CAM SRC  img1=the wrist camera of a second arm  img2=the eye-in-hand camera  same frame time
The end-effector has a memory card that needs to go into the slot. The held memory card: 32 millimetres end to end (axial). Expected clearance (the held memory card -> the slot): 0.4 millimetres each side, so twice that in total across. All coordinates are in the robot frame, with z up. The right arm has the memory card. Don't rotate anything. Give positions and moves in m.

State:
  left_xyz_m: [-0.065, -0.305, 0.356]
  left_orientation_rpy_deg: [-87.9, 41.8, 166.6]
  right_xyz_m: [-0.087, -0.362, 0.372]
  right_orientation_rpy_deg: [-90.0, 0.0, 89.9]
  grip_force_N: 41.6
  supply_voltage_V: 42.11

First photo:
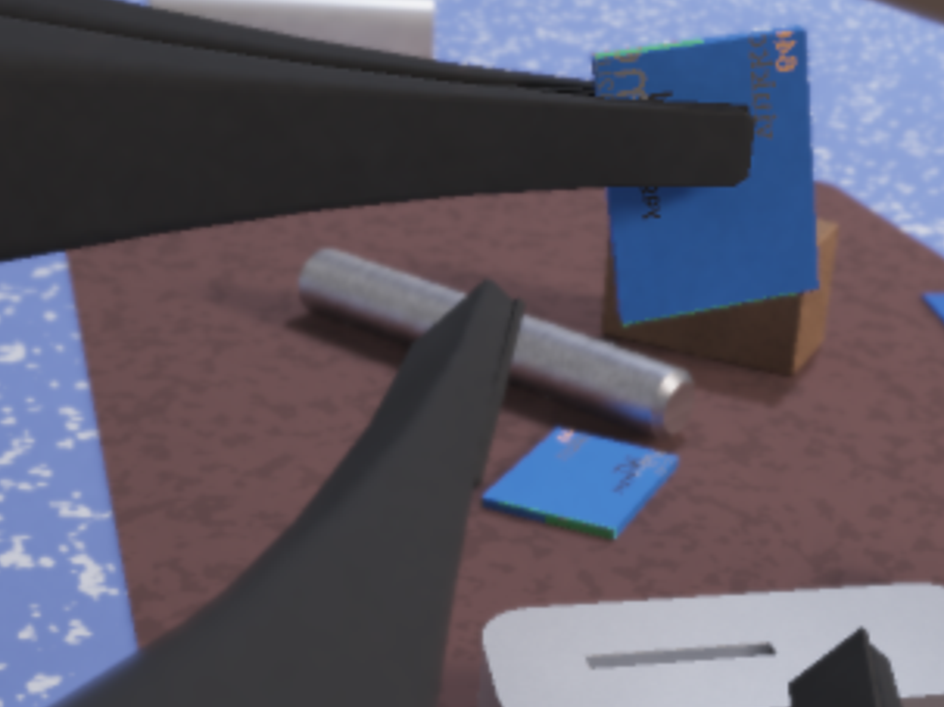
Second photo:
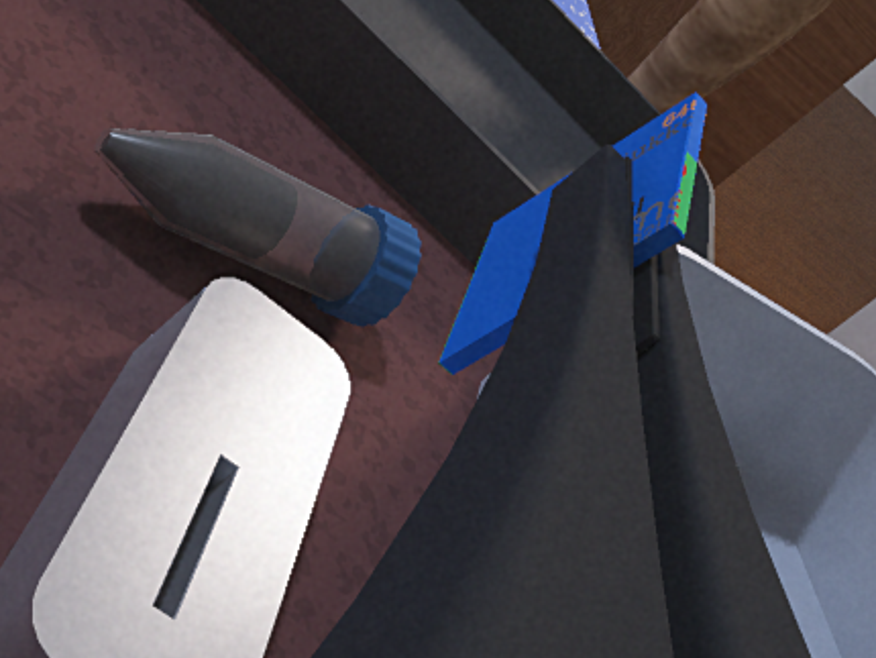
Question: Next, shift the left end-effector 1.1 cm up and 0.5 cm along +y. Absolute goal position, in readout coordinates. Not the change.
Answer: [-0.065, -0.300, 0.367]

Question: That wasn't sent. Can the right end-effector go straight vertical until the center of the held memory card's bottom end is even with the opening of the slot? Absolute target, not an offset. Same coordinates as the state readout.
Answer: [-0.087, -0.362, 0.324]
